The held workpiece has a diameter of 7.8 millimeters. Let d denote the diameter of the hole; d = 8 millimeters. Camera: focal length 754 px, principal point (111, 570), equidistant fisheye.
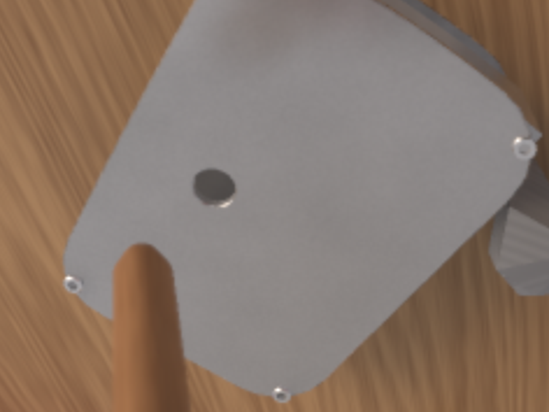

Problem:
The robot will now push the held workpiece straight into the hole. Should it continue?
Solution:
No. Tilt the held workpiece's back end 12.7° left and 11.4° to the far side, pivoting on its leading end. Shift the held workpiece 0.64 cm right and 1.20 cm to the far side. Then slide it straight in.
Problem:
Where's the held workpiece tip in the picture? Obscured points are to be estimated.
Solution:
(141, 259)
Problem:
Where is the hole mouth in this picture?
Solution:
(214, 188)
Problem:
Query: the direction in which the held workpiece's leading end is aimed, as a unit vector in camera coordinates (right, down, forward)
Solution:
[0.00, -0.78, 0.62]
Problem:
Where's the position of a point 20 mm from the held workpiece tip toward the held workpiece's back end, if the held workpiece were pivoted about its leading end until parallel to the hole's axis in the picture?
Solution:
(100, 355)
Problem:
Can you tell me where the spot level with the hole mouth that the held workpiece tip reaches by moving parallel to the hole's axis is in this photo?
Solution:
(201, 124)
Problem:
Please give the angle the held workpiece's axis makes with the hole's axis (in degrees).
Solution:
17.0
